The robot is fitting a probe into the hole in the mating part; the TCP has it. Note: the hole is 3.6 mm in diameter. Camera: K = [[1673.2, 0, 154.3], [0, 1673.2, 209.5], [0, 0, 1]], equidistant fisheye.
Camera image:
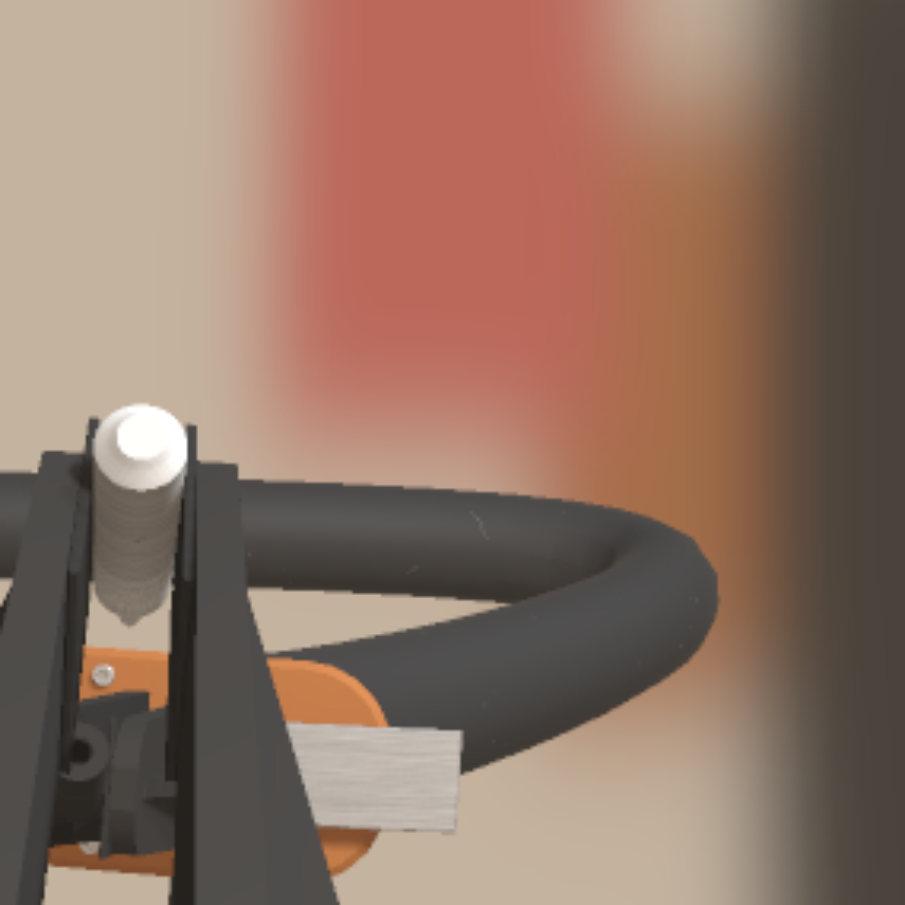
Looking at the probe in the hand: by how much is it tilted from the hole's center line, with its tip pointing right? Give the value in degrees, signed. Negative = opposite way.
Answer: 1.0
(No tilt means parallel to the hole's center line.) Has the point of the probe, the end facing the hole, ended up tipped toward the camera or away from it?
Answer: Away from it
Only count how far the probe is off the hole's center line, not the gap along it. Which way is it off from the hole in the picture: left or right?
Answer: Right
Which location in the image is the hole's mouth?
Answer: (78, 751)
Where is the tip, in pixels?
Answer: (129, 626)
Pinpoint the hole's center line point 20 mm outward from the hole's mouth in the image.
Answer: (80, 706)
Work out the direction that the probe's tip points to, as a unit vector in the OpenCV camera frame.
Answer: [-0.03, 0.55, 0.84]
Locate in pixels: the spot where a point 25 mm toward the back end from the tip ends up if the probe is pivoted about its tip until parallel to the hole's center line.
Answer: (139, 535)
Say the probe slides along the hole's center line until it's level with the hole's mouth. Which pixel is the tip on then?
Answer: (115, 750)
